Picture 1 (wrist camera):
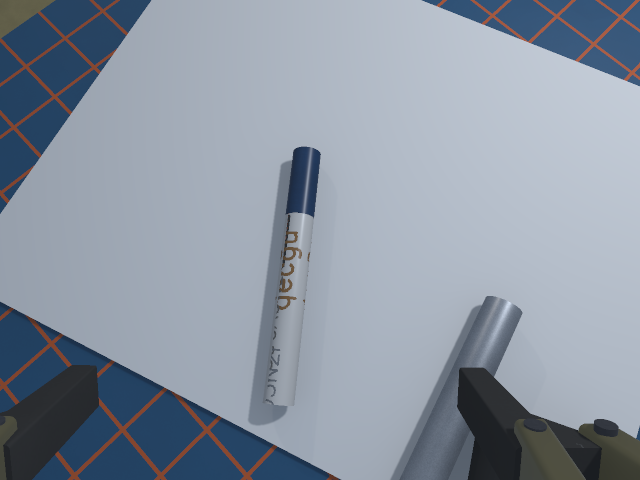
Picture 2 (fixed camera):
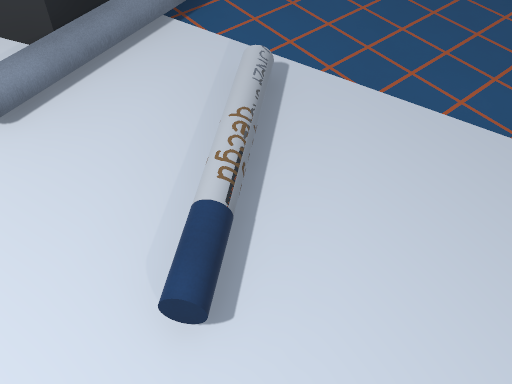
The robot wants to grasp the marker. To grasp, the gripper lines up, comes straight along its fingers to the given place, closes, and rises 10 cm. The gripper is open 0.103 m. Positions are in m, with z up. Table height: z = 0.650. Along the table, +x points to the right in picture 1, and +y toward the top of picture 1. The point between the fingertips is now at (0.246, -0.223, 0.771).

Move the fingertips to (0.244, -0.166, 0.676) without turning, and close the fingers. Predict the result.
The fingers miss it, and close on air.
